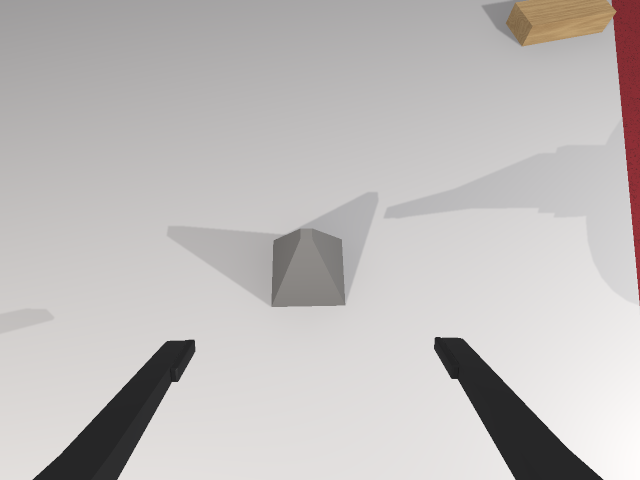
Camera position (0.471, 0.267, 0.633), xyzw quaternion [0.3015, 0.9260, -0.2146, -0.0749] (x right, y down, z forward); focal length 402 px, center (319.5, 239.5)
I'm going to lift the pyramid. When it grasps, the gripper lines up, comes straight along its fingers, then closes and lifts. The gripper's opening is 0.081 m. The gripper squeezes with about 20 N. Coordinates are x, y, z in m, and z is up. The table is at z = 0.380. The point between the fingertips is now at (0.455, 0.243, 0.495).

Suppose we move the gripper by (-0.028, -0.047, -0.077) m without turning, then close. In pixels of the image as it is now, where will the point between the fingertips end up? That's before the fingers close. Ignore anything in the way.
(306, 275)

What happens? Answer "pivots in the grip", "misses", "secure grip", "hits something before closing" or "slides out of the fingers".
misses

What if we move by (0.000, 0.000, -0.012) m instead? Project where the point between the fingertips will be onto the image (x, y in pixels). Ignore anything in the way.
(315, 350)

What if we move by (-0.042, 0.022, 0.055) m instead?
(522, 259)

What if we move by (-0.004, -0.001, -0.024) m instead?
(321, 349)

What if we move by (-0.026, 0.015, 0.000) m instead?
(403, 334)

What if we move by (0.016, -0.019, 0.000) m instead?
(244, 326)

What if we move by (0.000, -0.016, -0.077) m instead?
(297, 349)

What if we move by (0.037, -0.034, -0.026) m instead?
(192, 342)
